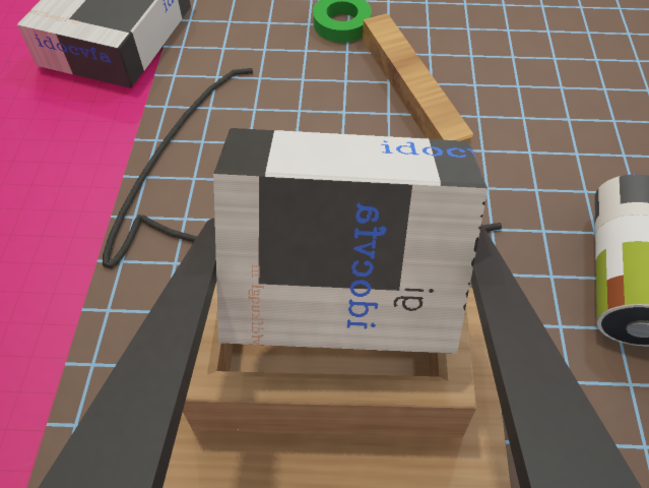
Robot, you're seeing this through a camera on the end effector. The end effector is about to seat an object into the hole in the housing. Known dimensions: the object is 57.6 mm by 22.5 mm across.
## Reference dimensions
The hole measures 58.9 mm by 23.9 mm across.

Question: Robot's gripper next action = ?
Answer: Tilt the object's tail end 4° to the left and 24° nearer to the camera, pivoting on its bottom. Move the object 2 mm to the left and 3 mm further from the camera. Then slide it straight in.

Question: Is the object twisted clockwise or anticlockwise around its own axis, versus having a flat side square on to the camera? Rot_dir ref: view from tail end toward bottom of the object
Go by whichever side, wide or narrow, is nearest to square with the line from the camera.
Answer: Anticlockwise

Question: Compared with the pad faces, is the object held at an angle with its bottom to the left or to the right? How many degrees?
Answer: Left, 3°

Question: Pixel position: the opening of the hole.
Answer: [329, 328]

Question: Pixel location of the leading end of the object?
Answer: [338, 319]

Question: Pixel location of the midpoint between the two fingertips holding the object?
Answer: [344, 225]

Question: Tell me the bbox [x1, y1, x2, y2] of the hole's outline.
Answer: [215, 287, 440, 373]

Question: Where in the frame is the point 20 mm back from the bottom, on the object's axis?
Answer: [343, 254]

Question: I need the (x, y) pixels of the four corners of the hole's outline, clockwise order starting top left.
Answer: [227, 287], [434, 292], [440, 373], [215, 368]

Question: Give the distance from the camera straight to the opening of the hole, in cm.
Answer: 18.9 cm

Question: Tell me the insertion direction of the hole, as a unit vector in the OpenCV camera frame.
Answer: [-0.01, 0.63, 0.78]

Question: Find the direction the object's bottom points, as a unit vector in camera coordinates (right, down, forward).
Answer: [-0.07, 0.89, 0.46]

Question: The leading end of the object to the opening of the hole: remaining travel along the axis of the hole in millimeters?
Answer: 12 mm

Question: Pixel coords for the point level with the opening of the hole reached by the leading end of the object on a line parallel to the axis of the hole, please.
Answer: [338, 340]

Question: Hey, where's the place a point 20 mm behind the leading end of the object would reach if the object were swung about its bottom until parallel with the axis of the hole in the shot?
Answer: [338, 280]
